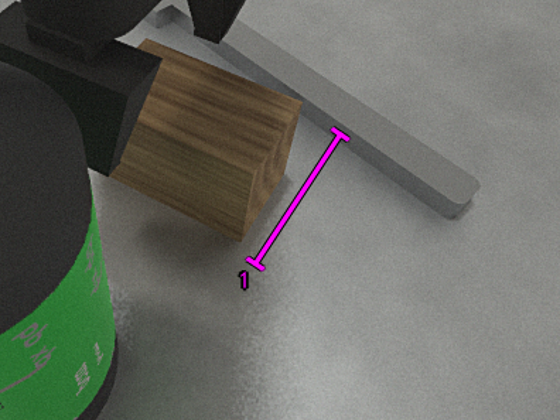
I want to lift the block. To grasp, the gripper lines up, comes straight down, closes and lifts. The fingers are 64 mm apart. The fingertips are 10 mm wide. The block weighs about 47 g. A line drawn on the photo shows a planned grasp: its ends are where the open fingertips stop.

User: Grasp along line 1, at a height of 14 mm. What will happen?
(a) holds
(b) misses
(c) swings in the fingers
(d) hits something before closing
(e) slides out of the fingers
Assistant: e
